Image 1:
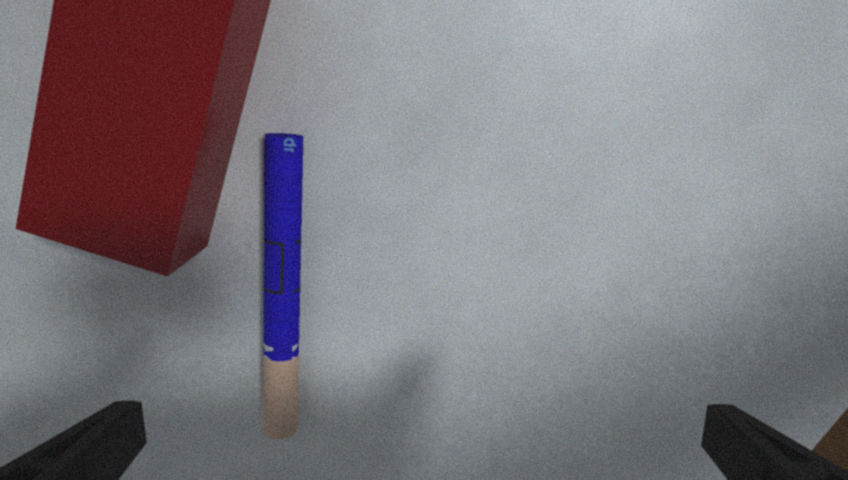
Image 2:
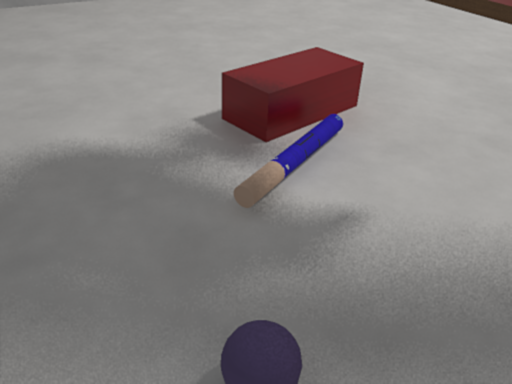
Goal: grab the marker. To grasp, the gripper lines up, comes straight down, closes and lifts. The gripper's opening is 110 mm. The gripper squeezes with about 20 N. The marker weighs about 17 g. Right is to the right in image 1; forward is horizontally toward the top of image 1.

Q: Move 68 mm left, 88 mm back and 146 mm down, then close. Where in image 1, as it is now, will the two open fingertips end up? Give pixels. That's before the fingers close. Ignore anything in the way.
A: [167, 413] and [396, 414]

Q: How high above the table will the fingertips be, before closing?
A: 6 mm

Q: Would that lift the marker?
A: Yes

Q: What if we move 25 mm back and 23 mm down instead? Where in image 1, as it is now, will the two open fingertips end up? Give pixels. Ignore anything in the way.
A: [200, 457] and [646, 460]
